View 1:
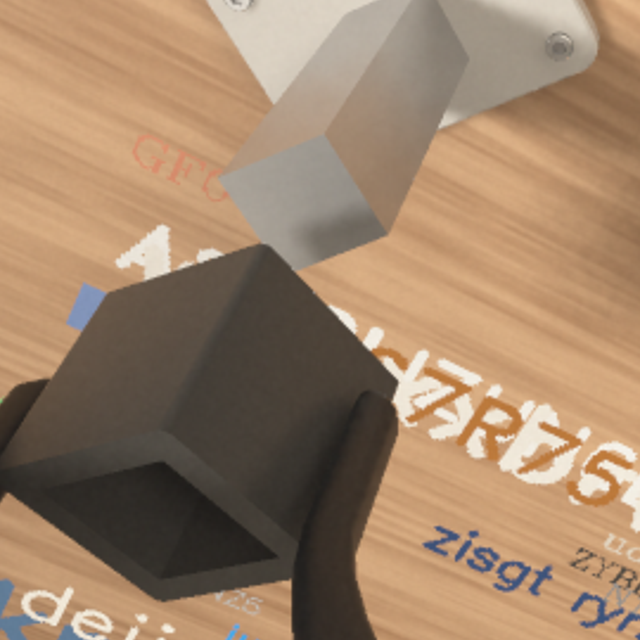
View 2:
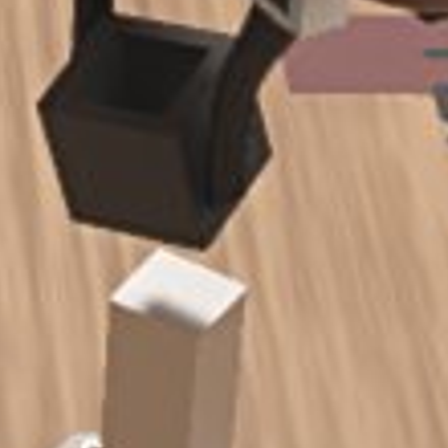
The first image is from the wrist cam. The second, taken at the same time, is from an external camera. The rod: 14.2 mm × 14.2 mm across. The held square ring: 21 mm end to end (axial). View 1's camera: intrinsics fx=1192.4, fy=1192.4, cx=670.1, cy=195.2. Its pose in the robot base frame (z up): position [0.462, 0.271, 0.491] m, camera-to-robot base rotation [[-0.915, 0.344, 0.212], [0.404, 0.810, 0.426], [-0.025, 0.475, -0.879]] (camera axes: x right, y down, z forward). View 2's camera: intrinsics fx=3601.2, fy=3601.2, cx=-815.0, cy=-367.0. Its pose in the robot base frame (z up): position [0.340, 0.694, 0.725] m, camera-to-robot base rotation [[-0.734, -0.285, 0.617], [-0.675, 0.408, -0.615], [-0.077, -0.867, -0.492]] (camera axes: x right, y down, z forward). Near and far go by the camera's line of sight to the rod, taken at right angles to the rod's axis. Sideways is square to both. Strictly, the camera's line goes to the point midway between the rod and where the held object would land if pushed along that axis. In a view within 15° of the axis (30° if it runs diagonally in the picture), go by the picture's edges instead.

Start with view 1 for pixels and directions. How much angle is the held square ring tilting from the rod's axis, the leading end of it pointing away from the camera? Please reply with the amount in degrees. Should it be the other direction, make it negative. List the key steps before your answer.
If it were straight, the held square ring would be seen about 40° from end-on
It's seen about 55° from end-on
Its back end leans 55 - 40 = 15° further from the camera, so its leading end points nearer to the camera
Answer: -15

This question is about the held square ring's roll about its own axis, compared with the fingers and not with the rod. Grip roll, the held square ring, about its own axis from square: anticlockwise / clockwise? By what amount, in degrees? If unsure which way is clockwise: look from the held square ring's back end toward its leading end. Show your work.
Across its leading end, its midline runs from (181, 266) to (322, 403)
Square in the fingers, that would run from (230, 262) to (277, 405)
So it's rolled about 28° anticlockwise
Answer: Anticlockwise, 28°

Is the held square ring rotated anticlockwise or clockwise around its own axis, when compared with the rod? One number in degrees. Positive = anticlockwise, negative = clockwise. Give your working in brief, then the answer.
Across its leading end, its midline runs from (181, 266) to (322, 403)
Matched to the rod, that would run from (185, 265) to (319, 404)
So it's rolled about 2° anticlockwise
Answer: 2

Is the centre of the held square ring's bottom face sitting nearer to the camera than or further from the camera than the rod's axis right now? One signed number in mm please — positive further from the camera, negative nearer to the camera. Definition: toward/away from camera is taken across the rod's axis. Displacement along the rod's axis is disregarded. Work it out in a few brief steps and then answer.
View 1: leading end at (255, 338), rod at (303, 207)
View 2: leading end at (171, 187), rod at (178, 292)
Let g be the gap along the axis, d the offset away from view 1's camera, and s the offset to the right in view 1
s ≈ 2.6 mm
In view 1 it looks 13.8 mm out along the axis: 0.56 g + 0.83 d - 0.01 s = 13.8
In view 2 it looks 14.5 mm out along the axis: 0.77 g - 0.07 d - 0.63 s = 14.5
Solving: g = 21.2 mm, d = 2.4 mm
Answer: 2.4

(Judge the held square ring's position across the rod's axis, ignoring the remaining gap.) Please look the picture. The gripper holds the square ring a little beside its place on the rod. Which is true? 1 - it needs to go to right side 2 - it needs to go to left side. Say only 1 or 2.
2
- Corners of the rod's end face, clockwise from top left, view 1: (217, 178), (323, 133), (388, 235), (285, 275)
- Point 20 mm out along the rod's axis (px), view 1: (244, 303)
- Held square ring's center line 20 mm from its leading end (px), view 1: (168, 509)
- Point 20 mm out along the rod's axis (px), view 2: (186, 183)
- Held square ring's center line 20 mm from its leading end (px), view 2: (141, 80)
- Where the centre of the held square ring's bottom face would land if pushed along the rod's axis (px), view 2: (162, 303)
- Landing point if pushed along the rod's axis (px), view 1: (315, 232)
